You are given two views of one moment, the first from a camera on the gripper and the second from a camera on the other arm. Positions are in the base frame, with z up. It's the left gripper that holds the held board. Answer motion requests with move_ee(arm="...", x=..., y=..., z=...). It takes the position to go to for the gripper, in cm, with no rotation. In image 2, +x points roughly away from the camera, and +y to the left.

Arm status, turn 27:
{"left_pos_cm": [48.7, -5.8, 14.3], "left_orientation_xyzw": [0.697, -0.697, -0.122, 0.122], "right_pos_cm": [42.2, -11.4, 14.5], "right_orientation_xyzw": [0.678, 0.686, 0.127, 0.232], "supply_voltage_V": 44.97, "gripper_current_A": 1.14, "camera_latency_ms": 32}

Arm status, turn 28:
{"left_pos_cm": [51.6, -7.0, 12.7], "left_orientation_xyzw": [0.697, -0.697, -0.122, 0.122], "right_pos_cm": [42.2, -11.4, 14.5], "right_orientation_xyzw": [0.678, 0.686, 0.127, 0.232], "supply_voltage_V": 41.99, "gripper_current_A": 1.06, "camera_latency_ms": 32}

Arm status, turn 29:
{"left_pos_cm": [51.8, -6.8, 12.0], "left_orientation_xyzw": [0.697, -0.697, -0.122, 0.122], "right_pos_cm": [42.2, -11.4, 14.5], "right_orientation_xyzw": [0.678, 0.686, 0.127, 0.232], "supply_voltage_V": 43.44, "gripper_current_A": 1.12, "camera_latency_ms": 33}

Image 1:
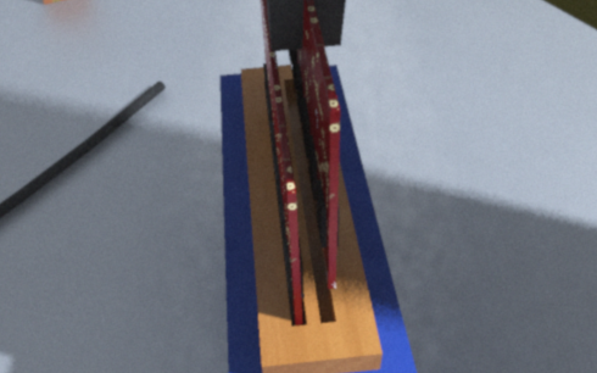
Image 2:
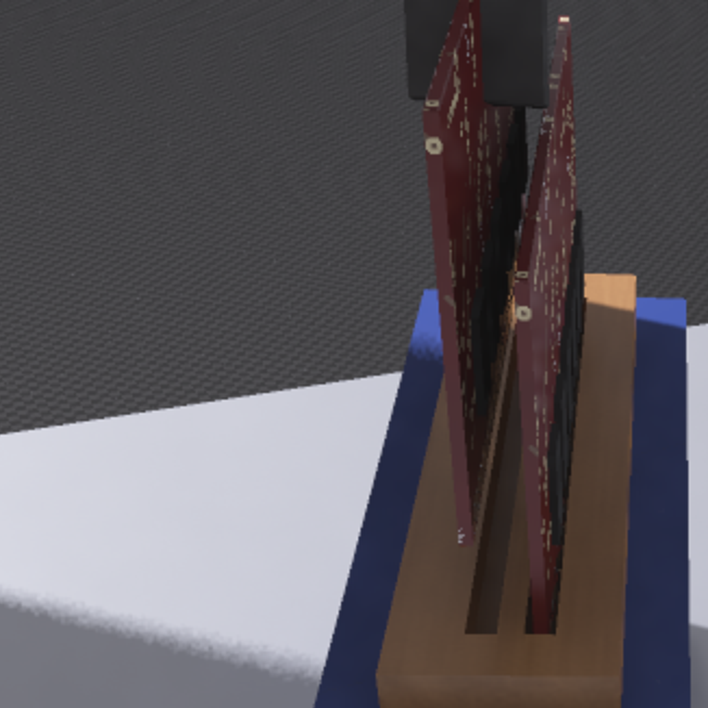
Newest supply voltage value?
43.44 V
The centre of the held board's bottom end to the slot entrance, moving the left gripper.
move_ee(arm="left", x=51.8, y=-6.9, z=10.9)
